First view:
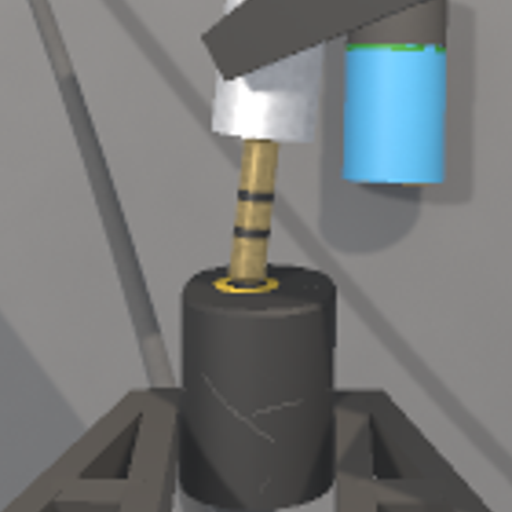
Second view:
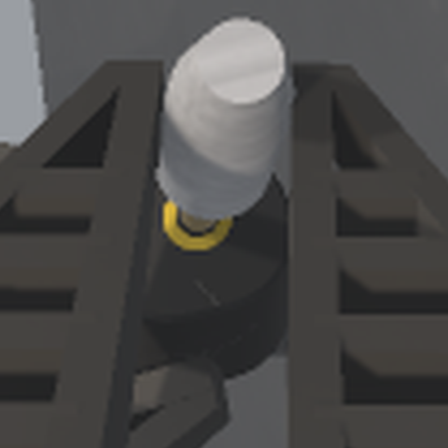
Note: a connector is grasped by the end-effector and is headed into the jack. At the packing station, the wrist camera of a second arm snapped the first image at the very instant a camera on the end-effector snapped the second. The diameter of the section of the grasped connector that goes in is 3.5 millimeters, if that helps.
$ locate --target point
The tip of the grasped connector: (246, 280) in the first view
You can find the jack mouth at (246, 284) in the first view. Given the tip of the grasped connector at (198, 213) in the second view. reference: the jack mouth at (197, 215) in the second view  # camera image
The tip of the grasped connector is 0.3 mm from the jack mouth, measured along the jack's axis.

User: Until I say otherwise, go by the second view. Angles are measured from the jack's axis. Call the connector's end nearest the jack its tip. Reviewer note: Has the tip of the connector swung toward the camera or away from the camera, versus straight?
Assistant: The tip has swung 5° away from the camera.
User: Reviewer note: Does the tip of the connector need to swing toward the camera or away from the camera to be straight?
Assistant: The tip needs to swing 5° toward the camera.
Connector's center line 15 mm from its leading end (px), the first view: (263, 125)
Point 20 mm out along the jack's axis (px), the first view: (248, 77)
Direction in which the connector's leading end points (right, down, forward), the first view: [-0.11, 0.99, -0.06]
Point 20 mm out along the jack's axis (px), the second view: (191, 116)
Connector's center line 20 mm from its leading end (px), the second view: (221, 132)
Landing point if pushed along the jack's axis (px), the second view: (198, 214)
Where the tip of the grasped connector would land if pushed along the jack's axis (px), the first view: (246, 284)
